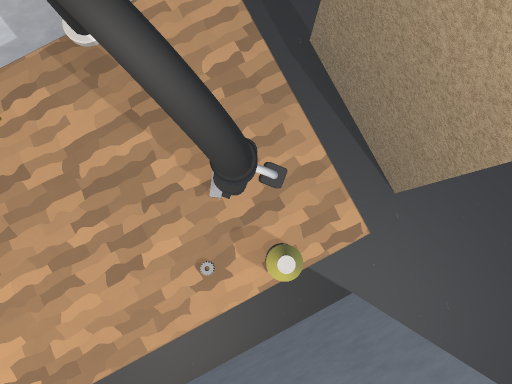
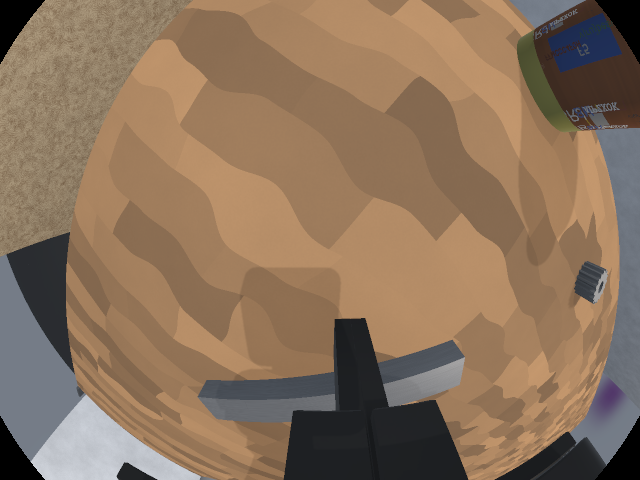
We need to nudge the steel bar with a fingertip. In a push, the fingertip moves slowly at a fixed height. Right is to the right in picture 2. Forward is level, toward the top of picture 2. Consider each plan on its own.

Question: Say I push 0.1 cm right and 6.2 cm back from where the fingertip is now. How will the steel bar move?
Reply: It slides, and turns clockwise by about 35° (seen from above).

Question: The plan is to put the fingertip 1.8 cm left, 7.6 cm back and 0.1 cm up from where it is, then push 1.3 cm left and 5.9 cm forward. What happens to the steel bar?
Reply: It slides, and turns clockwise by about 40° (seen from above).

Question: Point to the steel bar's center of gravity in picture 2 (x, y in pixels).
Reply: [325, 397]

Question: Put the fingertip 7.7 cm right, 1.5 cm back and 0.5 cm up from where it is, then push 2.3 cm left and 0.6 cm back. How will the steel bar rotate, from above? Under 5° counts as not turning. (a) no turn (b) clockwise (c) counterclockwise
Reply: a

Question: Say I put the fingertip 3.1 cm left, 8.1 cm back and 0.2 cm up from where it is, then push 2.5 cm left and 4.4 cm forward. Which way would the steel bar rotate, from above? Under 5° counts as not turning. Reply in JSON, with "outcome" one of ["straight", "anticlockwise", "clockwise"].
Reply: {"outcome": "clockwise"}

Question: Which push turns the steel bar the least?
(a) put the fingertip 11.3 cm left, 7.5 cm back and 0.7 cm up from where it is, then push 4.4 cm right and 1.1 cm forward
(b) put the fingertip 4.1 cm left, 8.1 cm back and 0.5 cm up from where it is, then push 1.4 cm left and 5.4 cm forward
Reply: (a)

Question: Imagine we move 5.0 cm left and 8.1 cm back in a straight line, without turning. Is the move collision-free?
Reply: No

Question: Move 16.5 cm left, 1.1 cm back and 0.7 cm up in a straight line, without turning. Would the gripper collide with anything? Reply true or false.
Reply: false

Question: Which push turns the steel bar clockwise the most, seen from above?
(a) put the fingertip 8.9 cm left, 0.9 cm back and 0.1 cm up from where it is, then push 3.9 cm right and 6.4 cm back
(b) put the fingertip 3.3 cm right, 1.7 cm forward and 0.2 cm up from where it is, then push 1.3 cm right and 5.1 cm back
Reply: (b)

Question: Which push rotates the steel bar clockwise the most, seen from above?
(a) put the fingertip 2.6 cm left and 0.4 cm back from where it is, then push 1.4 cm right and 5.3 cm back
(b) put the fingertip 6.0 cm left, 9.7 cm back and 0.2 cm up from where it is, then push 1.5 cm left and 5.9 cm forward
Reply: (b)
